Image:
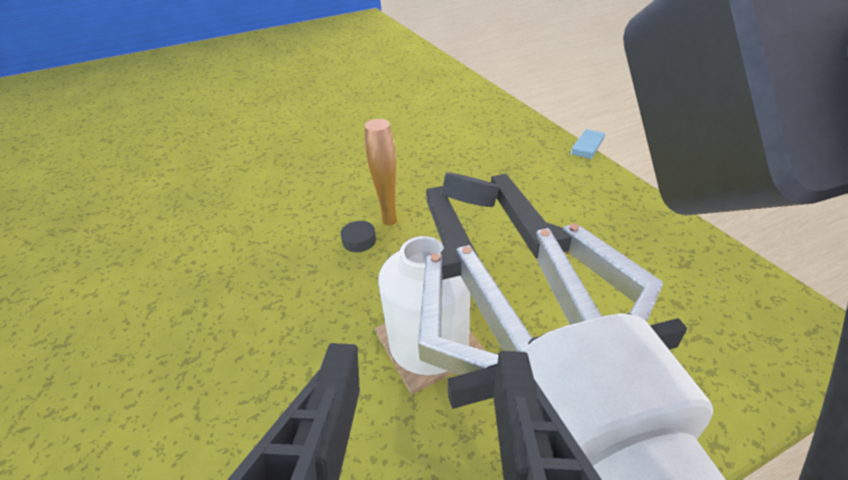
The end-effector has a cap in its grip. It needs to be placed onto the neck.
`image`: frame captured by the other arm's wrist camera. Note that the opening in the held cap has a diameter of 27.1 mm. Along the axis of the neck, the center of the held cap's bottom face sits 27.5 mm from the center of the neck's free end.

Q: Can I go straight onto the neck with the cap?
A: Not yet. Tilt the cap's upper end 16° left and 28° closer to the camera, pivoting on its leading end. Move the cap 0.0263 m left and 0.0106 m closer to the camera. Then guide it straight on.
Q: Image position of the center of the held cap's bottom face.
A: [467, 199]
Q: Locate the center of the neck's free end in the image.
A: [422, 250]
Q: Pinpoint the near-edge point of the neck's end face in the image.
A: [421, 265]
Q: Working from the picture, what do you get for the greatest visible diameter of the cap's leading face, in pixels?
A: 55
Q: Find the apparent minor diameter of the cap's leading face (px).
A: 7
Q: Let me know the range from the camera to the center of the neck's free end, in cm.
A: 26.5 cm
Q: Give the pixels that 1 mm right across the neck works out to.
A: 1.7
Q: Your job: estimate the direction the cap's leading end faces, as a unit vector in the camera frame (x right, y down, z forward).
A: [-0.23, 0.95, 0.23]
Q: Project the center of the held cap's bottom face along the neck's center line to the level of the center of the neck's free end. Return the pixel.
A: [466, 237]
